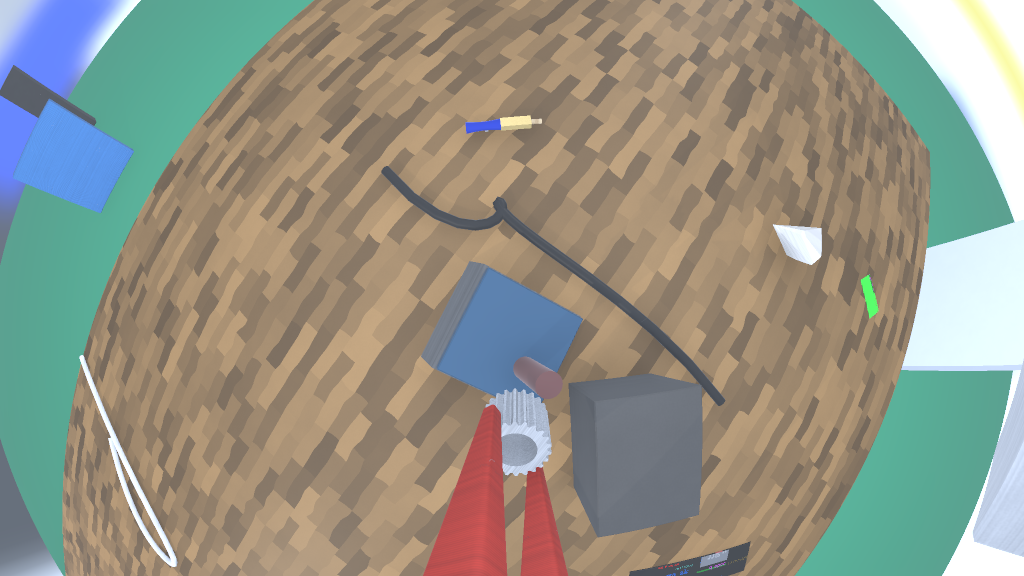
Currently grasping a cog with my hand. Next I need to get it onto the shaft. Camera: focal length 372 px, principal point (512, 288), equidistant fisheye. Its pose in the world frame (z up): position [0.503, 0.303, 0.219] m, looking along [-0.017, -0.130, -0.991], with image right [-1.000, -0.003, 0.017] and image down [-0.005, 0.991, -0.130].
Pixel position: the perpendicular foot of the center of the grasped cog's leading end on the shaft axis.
(553, 387)

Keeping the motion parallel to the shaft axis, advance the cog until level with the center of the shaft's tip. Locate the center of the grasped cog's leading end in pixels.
(512, 412)

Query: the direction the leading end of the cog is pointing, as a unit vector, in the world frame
[-0.03, -0.38, -0.92]

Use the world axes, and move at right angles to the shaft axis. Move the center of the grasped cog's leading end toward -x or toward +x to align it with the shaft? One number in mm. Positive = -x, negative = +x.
16.2

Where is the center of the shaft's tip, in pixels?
(549, 385)

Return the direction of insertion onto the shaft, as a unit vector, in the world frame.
[0.22, -0.11, -0.97]

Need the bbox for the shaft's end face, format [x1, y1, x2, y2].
[535, 371, 562, 399]

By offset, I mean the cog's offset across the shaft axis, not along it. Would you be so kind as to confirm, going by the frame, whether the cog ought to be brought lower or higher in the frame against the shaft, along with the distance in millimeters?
Higher, 11.3 mm

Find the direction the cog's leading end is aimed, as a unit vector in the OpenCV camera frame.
[0.01, -0.26, 0.97]

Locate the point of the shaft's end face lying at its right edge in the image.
(562, 384)

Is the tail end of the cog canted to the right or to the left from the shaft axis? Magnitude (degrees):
14 deg left

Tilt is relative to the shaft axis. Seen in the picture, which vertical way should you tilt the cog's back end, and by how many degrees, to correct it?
Up, 16°

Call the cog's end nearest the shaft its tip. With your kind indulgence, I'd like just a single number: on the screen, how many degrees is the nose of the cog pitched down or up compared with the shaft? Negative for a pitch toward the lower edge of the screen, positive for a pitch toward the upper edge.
+16°

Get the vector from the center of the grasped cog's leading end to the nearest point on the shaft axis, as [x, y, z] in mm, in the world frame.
[-16.2, -11.7, -2.4]

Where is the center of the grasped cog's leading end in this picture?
(515, 415)
